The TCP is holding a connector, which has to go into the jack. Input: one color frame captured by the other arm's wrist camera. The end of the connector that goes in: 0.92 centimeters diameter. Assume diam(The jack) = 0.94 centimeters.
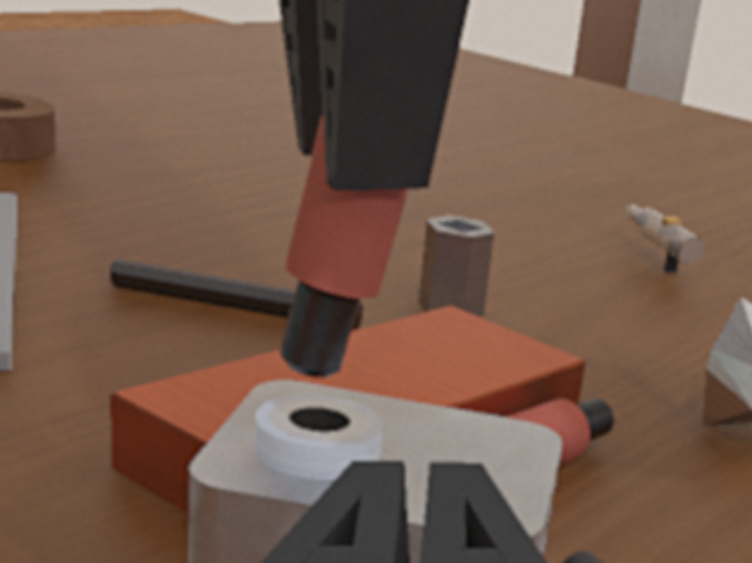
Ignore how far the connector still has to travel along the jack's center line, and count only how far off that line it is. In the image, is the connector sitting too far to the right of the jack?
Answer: No

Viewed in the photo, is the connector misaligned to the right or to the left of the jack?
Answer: Left

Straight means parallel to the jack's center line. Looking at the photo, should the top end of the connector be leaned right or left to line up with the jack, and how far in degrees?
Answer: Left, 10.8°
